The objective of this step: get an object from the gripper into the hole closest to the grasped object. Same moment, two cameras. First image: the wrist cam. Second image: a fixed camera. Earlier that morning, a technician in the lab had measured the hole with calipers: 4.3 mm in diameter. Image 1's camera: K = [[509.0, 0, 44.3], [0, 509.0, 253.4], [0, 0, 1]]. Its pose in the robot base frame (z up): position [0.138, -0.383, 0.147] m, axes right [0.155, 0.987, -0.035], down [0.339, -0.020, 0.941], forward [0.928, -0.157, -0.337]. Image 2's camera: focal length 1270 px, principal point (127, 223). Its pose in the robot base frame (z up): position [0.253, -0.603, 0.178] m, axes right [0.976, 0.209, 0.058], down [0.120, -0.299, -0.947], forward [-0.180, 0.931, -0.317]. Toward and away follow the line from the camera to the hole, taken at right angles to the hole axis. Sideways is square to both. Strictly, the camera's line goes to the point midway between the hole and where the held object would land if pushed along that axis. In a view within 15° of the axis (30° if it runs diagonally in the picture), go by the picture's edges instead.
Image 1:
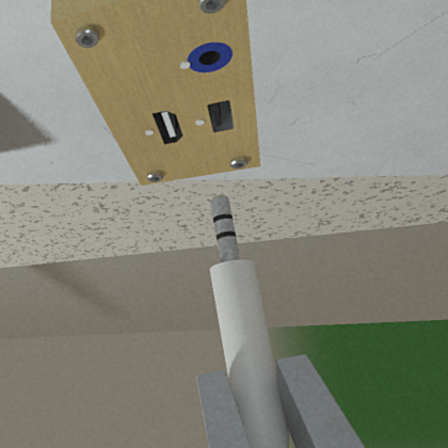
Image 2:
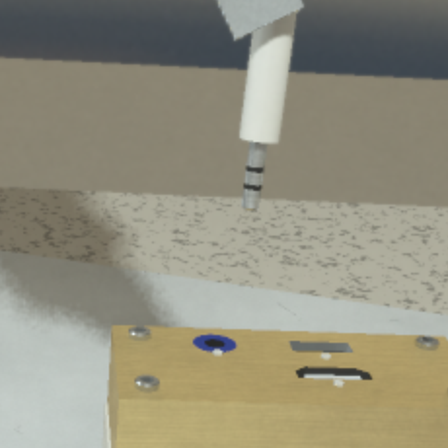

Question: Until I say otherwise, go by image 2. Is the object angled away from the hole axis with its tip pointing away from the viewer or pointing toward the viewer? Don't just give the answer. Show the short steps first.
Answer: Tip at (249, 209)
30 mm back along its center line: (269, 57)
If it were straight, that would be at (263, 58)
The difference has a component of 2.6 px away from the viewer
At about 0.98 px/mm, that's 2.6 / 0.98 = 2.7 mm
Its rear end leans asin(2.7 / 30) = 5° that way, so its tip points toward the viewer
Answer: Toward
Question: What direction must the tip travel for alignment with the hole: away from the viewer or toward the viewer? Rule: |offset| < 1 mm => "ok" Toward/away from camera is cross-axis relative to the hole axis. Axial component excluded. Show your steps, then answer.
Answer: Image 2: tip at (249, 209), hole at (214, 343)
Image 1: tip at (218, 197), hole at (209, 57)
Let g be the gap along the axis, d the offset away from image 2's camera, and s the offset to the right in image 2
s ≈ 4.5 mm
In image 2 it looks 26.8 mm out along the axis: 0.92 g + 0.4 d = 26.8
In image 1 it looks -0.7 mm across the axis (right is positive): 1.0 d - 0.1 s = -0.7
Solving: g = 29.2 mm, d = -0.2 mm
Answer: ok
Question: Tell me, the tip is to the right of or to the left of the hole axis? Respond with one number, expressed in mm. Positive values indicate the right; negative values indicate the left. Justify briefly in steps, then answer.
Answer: Tip at (249, 209), hole at (214, 343)
Gap along the axis ≈ 29.4 mm
Pushed straight in, it lands at (236, 346)
Its miss has a component of 22.3 px to the right
Scale that way ≈ 4.92 px/mm
Offset = 22.3 / 4.92 = 4.5 mm
Answer: 4.5
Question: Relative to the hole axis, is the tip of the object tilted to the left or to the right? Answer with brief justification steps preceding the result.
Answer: Tip at (249, 209)
30 mm back along its center line: (269, 57)
If it were straight, that would be at (263, 58)
The difference has a component of 6.3 px to the right
At about 5.29 px/mm, that's 6.3 / 5.29 = 1.2 mm
Its rear end leans asin(1.2 / 30) = 2° that way, so its tip points to the left
Answer: Left
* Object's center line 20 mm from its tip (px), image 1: (237, 298)
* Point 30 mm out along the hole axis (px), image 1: (221, 189)
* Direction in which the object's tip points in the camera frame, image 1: [-0.06, -0.94, 0.32]
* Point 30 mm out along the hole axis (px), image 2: (226, 203)
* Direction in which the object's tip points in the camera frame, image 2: [-0.11, 0.97, 0.24]
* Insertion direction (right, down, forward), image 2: [-0.06, 0.95, 0.32]
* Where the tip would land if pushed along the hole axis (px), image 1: (207, 72)
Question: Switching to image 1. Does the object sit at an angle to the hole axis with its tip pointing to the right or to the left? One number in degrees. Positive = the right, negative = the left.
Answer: -5
